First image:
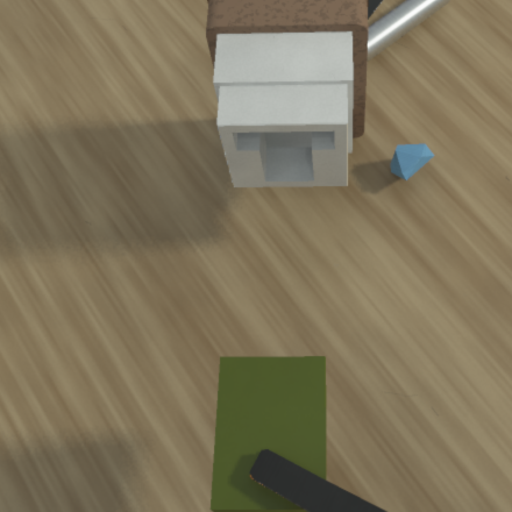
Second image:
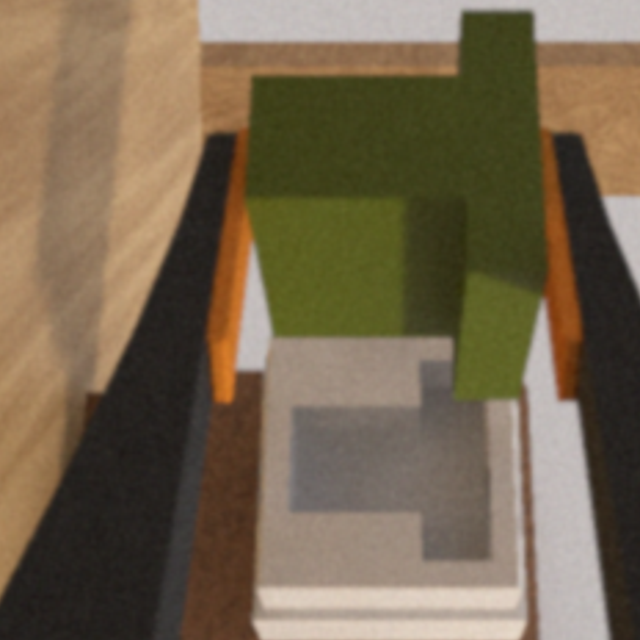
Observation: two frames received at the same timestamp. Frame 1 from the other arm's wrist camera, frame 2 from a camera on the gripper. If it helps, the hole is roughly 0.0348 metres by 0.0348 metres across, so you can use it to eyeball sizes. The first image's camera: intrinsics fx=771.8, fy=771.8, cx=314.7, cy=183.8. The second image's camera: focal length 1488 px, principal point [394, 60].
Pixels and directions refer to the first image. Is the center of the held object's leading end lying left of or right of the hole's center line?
Left
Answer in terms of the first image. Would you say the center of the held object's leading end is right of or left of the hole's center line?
Left
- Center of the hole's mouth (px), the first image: [286, 158]
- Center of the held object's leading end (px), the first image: [276, 370]
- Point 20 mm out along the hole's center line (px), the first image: [285, 207]
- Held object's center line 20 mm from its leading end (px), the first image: [274, 437]
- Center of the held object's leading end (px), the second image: [394, 283]
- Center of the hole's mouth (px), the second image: [389, 457]
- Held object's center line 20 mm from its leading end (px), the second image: [394, 219]
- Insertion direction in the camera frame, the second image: [0.00, 0.51, 0.86]
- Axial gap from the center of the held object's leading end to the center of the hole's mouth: 77.2 mm
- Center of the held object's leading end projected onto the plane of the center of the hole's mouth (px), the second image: [394, 450]
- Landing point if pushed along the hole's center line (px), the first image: [283, 156]
